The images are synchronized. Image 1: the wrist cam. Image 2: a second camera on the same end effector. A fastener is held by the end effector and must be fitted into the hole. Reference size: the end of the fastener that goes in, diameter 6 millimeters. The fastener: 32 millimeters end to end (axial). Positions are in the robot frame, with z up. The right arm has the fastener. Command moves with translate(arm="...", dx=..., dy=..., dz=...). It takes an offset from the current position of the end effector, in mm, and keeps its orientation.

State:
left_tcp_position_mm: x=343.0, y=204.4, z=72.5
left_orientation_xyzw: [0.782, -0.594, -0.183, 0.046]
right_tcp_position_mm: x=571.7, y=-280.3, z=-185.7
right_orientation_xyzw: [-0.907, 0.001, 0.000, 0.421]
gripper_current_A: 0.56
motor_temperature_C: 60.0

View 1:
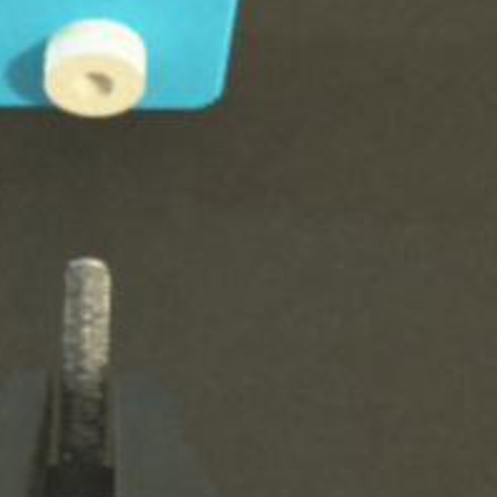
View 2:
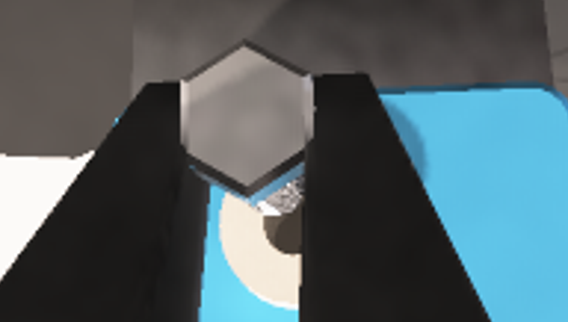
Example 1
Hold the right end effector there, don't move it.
translate(arm="right", dx=0.0, dy=0.0, dz=0.0)
